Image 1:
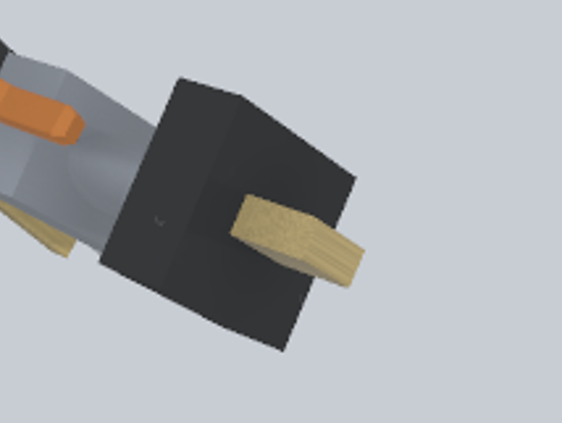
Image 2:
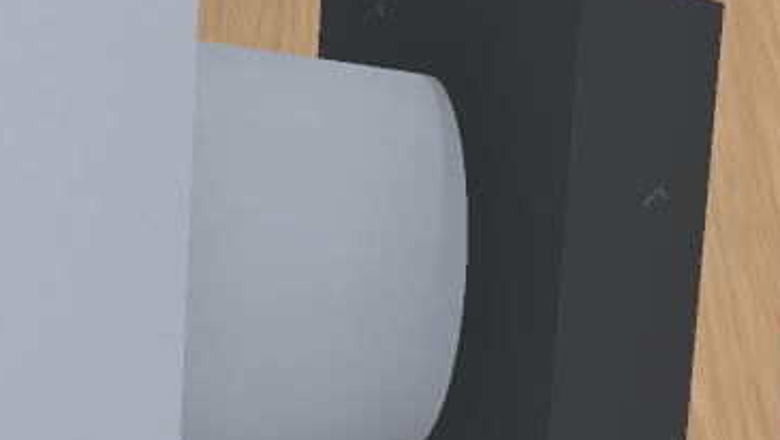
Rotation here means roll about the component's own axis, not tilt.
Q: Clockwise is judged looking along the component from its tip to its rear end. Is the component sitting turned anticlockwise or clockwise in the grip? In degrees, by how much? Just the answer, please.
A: Anticlockwise, 7°
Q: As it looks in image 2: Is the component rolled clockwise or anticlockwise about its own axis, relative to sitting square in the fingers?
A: Clockwise
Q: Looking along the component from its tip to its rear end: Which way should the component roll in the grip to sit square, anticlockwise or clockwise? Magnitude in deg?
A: Clockwise, 7°
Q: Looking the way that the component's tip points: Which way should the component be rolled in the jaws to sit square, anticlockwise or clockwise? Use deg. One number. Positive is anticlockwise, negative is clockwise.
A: 7
